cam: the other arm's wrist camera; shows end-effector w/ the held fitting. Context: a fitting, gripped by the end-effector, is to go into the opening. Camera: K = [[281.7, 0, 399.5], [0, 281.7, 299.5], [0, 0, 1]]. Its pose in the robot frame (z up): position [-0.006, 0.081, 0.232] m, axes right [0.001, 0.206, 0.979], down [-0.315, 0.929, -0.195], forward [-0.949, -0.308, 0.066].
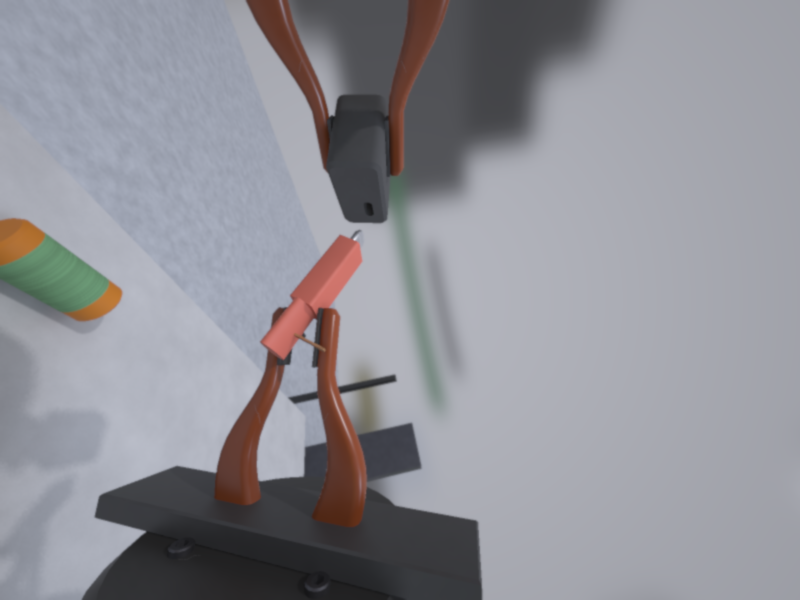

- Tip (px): (361, 235)
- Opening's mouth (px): (368, 209)
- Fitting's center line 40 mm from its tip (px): (284, 335)
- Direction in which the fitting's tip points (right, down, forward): [0.46, -0.77, 0.44]
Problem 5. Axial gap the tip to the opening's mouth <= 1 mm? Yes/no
No
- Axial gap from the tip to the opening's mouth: 9.7 mm
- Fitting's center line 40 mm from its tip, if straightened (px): (348, 358)
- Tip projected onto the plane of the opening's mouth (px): (364, 210)
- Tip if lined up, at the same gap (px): (366, 234)
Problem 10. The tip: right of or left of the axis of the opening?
Left
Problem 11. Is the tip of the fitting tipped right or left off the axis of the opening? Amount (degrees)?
Right, 26.0 degrees
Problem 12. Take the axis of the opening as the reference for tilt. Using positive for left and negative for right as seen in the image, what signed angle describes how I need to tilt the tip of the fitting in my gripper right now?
26.0°
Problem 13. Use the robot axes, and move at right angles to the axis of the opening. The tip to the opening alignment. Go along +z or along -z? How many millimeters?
+z, 1.6 mm
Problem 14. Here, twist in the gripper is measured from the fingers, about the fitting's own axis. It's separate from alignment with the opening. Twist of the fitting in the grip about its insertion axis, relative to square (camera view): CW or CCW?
CW
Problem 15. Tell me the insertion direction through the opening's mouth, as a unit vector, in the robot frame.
[0.00, -0.97, 0.25]
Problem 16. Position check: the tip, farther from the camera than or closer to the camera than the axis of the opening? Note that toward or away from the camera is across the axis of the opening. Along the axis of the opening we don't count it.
Farther
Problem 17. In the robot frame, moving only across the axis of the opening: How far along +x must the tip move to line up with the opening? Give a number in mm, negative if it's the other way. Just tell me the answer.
0.8
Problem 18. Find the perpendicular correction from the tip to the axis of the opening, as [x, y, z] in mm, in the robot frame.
[0.8, 0.4, 1.6]
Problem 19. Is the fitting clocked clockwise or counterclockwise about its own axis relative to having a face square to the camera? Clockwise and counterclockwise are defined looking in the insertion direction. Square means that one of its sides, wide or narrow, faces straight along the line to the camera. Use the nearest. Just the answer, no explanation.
Counterclockwise
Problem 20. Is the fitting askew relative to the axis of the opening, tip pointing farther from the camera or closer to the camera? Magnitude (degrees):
Farther, 6.7 degrees
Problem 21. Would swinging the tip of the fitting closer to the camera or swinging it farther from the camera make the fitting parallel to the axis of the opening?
Closer
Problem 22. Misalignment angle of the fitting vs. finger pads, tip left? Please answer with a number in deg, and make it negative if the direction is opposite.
-19.5
